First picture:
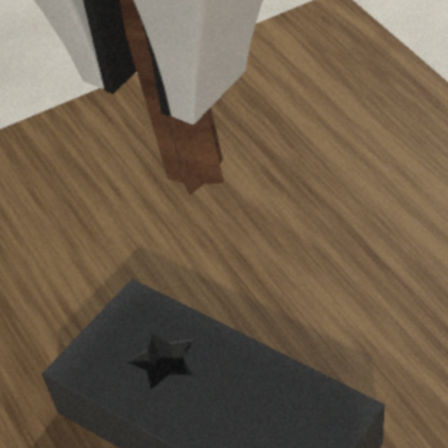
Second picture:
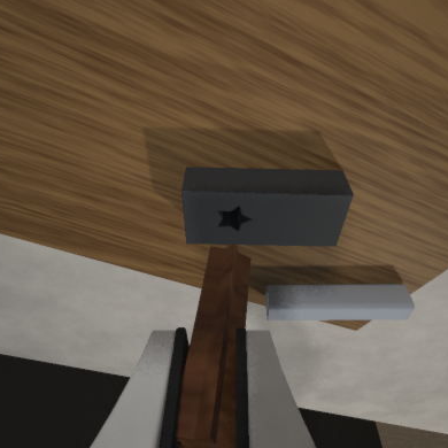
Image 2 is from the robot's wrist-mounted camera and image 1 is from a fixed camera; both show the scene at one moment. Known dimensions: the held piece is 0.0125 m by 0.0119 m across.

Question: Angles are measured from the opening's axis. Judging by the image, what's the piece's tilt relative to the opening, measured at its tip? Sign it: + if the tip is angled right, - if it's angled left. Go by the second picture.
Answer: 6.0°

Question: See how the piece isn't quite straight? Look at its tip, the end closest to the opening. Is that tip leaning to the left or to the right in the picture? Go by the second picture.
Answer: Right

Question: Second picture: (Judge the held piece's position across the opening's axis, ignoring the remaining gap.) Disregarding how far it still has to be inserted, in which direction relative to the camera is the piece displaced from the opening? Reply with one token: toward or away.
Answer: toward

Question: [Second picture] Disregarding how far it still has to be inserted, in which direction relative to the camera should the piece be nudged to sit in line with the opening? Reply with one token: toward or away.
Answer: away

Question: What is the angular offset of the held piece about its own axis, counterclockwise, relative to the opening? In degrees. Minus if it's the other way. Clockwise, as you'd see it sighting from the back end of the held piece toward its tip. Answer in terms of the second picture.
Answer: 1.6
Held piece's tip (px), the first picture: (198, 174)
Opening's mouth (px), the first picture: (163, 358)
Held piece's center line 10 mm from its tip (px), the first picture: (188, 136)
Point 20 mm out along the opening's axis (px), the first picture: (149, 303)
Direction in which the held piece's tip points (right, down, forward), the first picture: [0.10, 0.66, 0.74]
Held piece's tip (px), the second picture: (228, 256)
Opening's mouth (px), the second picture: (232, 219)
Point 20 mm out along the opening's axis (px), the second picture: (232, 257)
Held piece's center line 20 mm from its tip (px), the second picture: (219, 321)
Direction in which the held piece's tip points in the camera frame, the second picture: [0.10, -0.60, 0.79]
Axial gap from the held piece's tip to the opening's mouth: 37 mm
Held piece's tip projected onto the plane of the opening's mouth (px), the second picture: (230, 177)
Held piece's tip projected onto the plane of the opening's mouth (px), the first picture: (216, 288)

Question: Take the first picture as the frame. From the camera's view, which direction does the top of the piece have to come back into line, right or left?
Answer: Right
